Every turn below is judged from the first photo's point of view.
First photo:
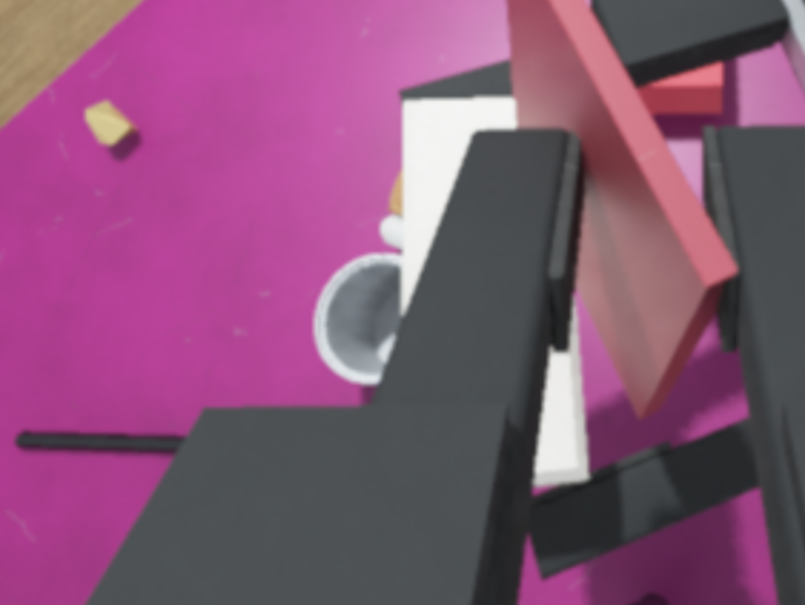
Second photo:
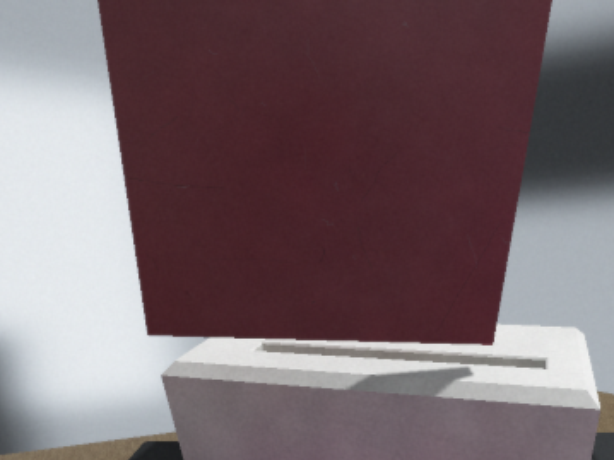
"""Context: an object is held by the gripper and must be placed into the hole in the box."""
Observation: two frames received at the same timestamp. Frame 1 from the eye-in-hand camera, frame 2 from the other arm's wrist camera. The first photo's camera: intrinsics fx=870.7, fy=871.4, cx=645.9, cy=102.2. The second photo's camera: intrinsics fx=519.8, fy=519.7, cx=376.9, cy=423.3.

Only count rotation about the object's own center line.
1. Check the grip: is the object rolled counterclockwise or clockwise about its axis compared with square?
Counterclockwise
